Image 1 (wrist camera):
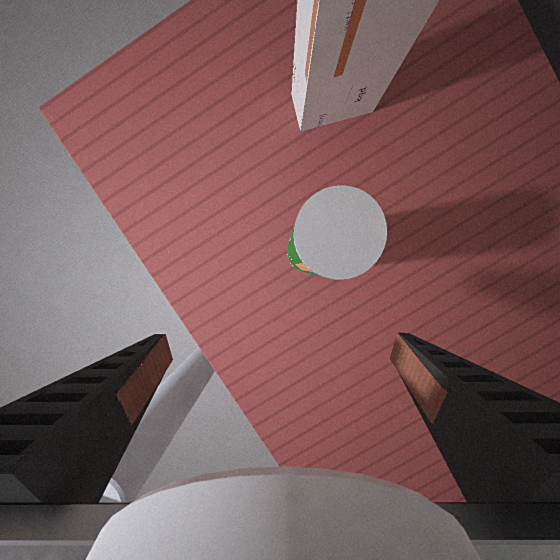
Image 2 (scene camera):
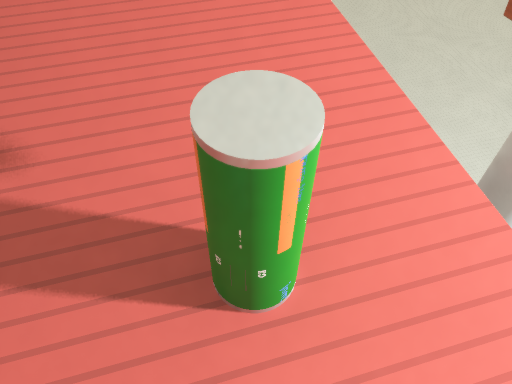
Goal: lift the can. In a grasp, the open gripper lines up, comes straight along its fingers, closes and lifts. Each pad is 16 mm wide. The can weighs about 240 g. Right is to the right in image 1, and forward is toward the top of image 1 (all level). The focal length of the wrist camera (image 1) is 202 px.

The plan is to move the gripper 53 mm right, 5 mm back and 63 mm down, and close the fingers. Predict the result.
The fingers miss it, and close on air.
